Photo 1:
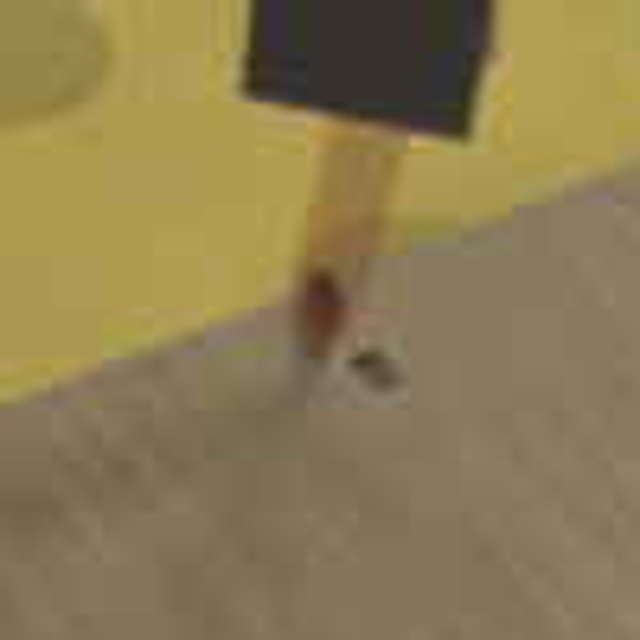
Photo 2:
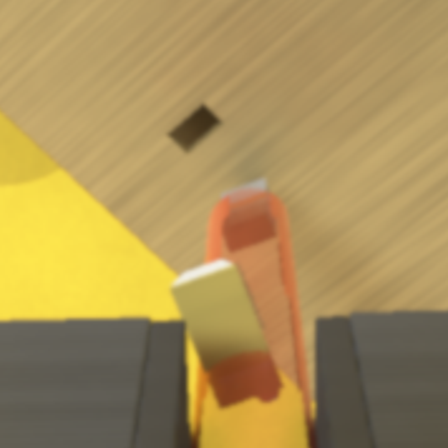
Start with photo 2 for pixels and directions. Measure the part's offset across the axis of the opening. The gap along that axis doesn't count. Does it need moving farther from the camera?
No.
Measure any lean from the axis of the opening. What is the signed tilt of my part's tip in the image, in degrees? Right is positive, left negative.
-1.8°
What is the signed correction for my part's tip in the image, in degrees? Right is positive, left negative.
1.8°
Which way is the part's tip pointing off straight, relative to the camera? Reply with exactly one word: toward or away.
away
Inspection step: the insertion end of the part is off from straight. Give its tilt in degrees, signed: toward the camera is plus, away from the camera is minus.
-10.7°
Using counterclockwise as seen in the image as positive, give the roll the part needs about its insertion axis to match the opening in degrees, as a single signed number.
22.4
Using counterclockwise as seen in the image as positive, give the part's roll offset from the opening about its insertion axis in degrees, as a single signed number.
-22.4
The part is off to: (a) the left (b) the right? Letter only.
b
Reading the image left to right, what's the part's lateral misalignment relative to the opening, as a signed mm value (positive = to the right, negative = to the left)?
+6.1 mm
